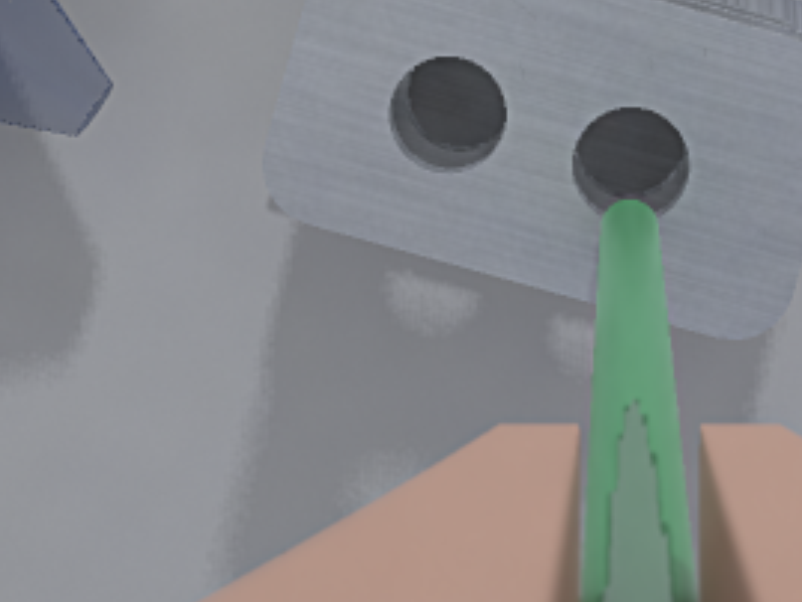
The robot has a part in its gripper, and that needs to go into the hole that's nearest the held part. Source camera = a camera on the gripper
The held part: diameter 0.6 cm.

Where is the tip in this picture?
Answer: (629, 228)
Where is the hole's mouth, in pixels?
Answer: (630, 165)
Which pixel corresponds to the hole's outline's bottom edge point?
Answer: (630, 224)
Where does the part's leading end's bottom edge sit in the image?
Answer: (629, 257)
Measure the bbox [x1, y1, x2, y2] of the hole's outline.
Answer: [572, 107, 689, 224]
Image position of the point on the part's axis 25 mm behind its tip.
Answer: (630, 276)
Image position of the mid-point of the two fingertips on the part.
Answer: (639, 593)
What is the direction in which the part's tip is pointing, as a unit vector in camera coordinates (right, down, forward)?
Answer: [0.00, 0.00, 1.00]
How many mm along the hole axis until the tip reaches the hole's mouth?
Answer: Unclear when looking along the axis: about 0 to 16 mm. A side view would help.
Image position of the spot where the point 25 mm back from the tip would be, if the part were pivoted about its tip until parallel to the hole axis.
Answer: (630, 276)
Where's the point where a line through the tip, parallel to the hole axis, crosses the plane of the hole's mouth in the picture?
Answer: (629, 226)
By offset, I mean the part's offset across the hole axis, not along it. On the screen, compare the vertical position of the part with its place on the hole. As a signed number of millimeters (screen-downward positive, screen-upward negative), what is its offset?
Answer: +6.4 mm
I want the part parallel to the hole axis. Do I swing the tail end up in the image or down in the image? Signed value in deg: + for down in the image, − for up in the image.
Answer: 0
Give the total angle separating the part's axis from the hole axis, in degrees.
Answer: 0
